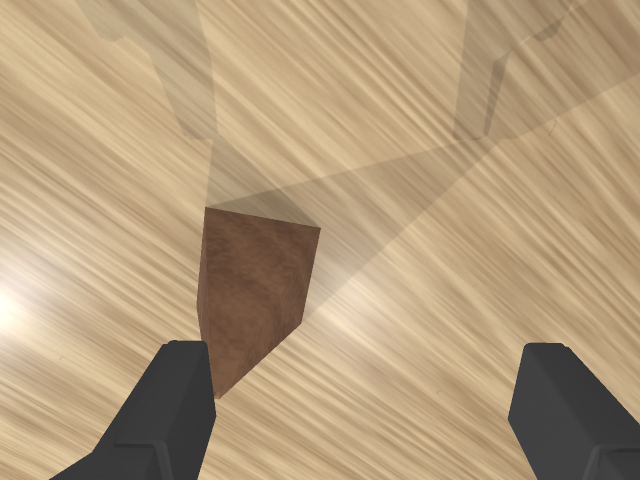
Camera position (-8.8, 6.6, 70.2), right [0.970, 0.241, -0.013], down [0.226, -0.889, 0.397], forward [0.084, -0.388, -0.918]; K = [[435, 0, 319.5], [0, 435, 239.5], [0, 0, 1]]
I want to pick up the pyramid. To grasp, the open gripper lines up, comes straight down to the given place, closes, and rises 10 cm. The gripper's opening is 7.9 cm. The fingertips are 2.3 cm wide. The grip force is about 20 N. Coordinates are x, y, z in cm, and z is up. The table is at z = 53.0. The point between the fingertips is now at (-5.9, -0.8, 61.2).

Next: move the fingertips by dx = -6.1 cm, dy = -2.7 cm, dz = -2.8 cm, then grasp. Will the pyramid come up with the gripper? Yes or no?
Yes

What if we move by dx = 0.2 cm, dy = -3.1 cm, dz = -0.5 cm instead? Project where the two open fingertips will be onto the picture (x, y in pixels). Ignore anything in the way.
(207, 450) and (470, 453)

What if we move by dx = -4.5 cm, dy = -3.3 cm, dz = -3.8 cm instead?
(101, 352) and (318, 354)

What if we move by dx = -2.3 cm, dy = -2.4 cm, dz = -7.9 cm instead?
(195, 288) and (372, 289)

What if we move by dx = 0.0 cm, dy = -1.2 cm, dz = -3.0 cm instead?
(228, 346) and (464, 348)
